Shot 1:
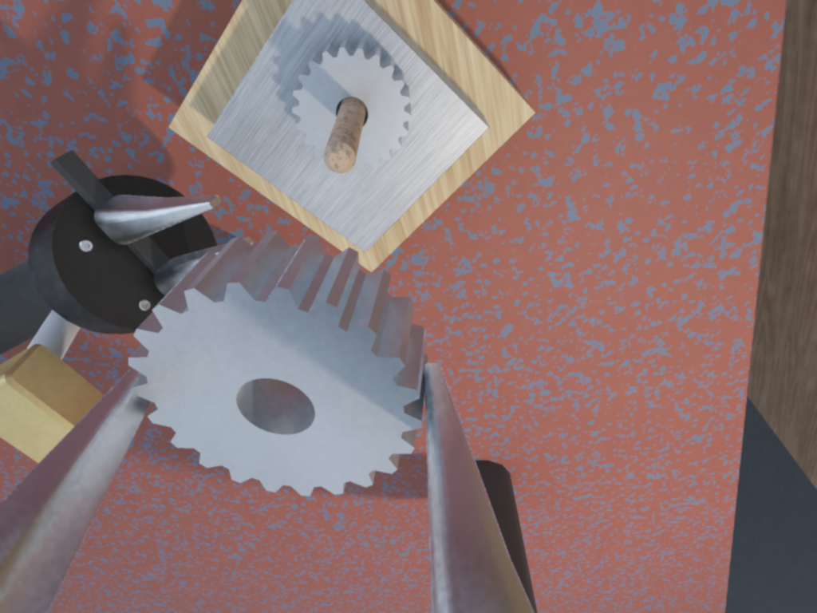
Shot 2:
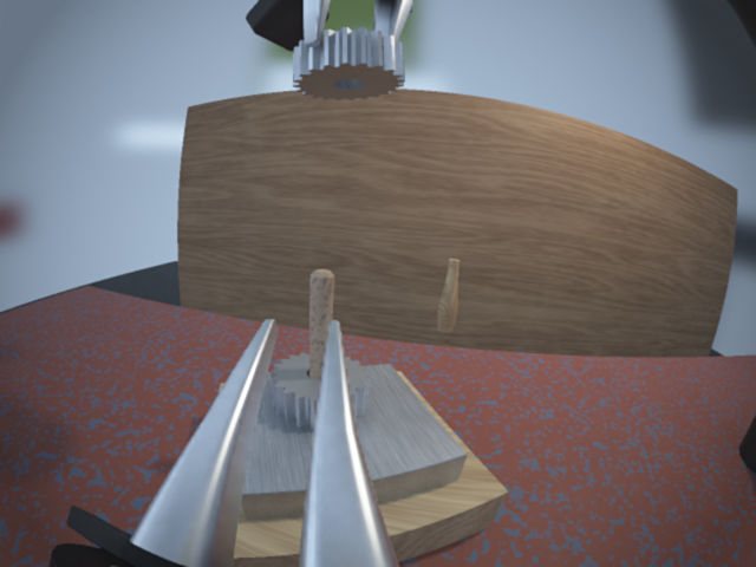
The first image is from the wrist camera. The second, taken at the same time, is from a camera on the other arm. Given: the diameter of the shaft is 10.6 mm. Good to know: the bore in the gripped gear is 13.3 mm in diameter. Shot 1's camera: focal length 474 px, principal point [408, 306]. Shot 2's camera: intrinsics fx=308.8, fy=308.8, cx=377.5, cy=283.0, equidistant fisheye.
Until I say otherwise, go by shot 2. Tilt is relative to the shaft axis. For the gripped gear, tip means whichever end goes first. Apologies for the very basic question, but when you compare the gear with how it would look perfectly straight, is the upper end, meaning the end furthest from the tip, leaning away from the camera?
No
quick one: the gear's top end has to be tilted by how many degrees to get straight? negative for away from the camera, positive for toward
-3°
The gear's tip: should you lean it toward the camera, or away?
toward
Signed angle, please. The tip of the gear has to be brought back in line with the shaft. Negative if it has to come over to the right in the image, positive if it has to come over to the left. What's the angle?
6°
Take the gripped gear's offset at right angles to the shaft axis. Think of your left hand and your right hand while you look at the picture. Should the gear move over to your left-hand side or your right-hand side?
It should move over to the left-hand side.
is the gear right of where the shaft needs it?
yes
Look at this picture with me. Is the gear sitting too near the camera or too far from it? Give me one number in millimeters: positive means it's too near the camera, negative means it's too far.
+1.6 mm
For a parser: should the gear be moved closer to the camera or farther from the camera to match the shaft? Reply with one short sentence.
It should be moved farther from the camera.
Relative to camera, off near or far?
Near
